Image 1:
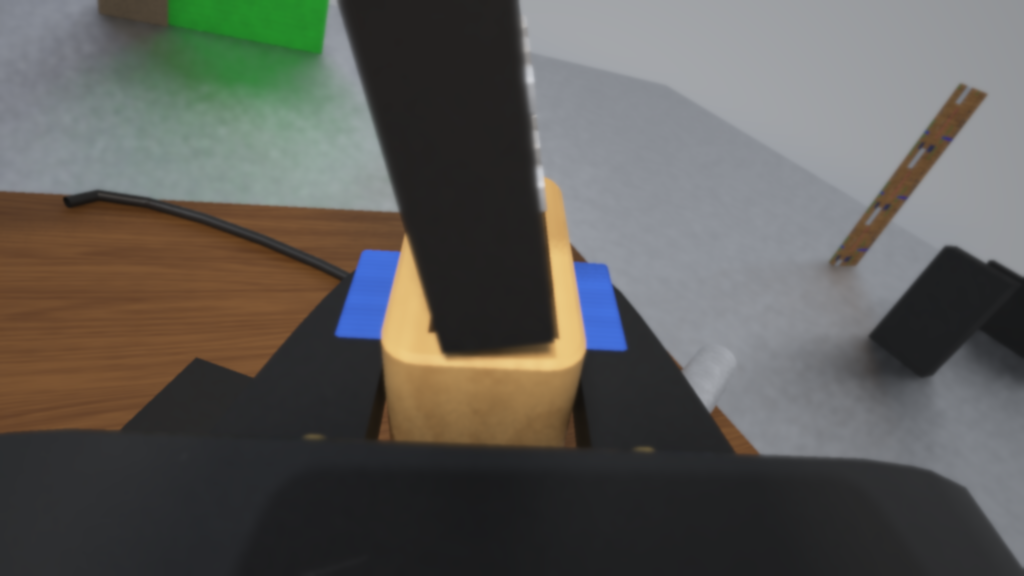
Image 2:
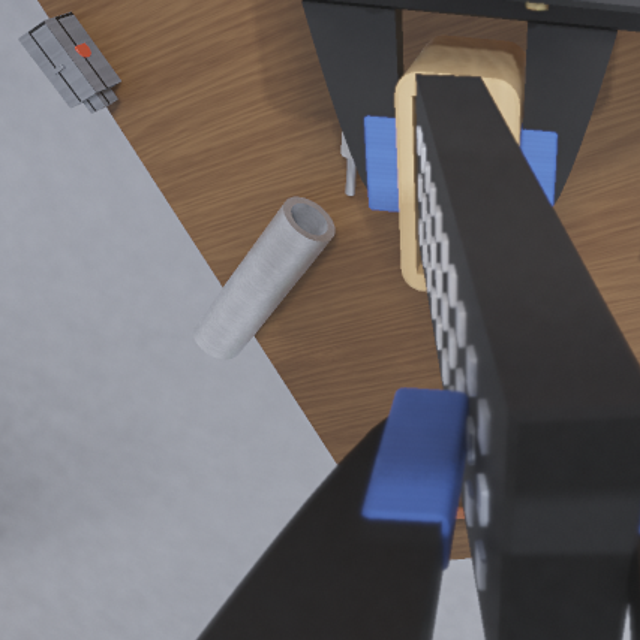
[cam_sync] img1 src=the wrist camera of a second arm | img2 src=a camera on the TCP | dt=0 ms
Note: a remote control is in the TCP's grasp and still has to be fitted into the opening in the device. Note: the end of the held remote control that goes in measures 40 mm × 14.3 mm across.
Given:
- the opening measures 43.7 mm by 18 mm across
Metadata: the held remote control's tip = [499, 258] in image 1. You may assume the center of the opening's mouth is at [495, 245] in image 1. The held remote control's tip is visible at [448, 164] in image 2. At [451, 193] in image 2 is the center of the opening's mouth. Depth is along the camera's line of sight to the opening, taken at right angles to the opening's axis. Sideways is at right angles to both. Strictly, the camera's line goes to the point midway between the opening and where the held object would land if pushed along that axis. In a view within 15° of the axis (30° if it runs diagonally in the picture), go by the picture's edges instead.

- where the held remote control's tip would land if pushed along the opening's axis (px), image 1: [498, 273]
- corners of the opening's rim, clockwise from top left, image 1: [450, 179], [542, 185], [559, 339], [427, 332]

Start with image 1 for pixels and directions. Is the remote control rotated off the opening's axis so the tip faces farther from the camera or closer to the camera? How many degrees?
1° farther

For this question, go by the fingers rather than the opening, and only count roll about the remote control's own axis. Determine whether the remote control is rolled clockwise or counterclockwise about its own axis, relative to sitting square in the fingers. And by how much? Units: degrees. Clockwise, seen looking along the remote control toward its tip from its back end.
0°
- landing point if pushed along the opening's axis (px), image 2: [449, 161]

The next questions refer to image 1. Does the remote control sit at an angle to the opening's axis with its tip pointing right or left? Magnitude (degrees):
12° right

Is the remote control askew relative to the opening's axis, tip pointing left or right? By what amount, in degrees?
12° right
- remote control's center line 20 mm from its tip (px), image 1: [478, 136]
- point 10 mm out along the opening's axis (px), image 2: [447, 207]

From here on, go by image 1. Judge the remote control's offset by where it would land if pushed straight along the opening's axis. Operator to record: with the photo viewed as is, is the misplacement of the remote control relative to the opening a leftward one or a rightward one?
Rightward

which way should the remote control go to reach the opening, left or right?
left
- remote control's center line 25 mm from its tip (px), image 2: [459, 201]
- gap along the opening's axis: 2.8 mm
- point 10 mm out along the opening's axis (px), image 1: [499, 192]
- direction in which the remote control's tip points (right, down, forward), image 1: [0.13, 0.77, 0.63]

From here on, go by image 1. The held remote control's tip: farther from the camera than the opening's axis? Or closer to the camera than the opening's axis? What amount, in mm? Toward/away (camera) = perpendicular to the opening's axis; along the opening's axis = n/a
7.7 mm closer

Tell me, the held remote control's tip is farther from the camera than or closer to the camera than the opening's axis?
closer

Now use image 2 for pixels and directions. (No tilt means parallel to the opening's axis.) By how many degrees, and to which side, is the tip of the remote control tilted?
11° to the left

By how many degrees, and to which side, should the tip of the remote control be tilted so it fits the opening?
11° to the right
